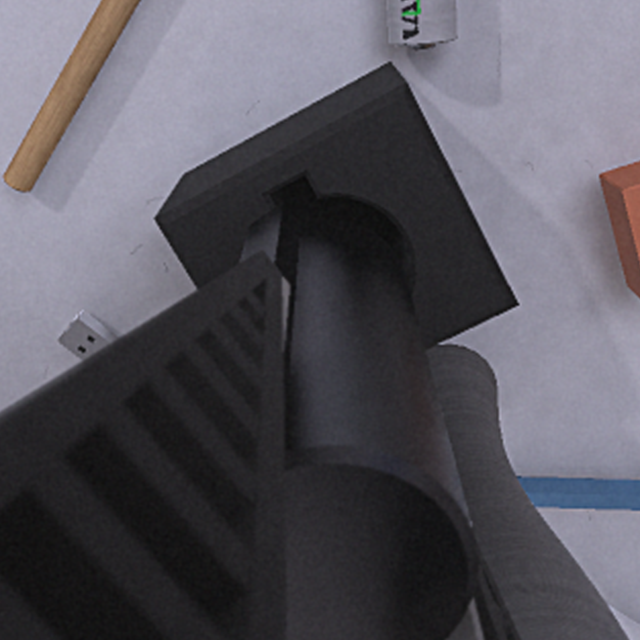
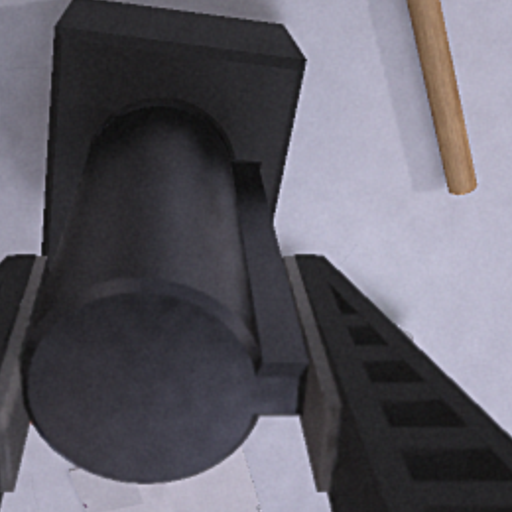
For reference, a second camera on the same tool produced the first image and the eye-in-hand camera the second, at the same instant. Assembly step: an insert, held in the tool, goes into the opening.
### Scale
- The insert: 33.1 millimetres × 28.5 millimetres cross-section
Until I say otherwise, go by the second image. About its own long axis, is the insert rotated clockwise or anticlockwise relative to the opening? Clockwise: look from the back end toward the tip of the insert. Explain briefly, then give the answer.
Across its tip, its midline runs from x=80, y=177 to x=238, y=178
Matched to the opening, that would run from x=80, y=168 to x=237, y=188
So it's rolled about 7° anticlockwise
=> anticlockwise
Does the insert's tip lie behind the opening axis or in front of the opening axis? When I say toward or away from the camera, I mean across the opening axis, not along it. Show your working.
The second image: tip at x=159, y=178, opening at x=160, y=172
The first image: tip at x=329, y=293, opening at x=335, y=272
Let g be the gap along the axis, d the offset away from the second image's camera, and s the offset to the right in the second image
s ≈ -0.3 mm
In the second image it looks 1.1 mm out along the axis: 0.34 g + 0.94 d = 1.1
In the first image it looks 3.7 mm out along the axis: 0.34 g - 0.47 d - 0.81 s = 3.7
Solving: g = 7.9 mm, d = -1.7 mm
=> in front
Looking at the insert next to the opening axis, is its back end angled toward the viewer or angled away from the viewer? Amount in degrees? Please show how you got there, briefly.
If it were straight, the insert would be seen about 20° from end-on
It's seen about 19° from end-on
Its back end leans 20 - 19 = 1° toward the viewer, so its tip points away from the viewer
=> toward, 1 degree
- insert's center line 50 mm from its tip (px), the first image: x=332, y=444
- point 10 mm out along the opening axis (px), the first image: x=336, y=291
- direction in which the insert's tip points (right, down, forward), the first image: [0.02, -0.32, 0.95]
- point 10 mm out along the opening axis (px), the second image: x=160, y=190
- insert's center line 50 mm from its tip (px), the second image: x=149, y=296
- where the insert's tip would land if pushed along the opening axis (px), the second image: x=159, y=164
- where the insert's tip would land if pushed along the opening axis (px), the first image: x=328, y=278
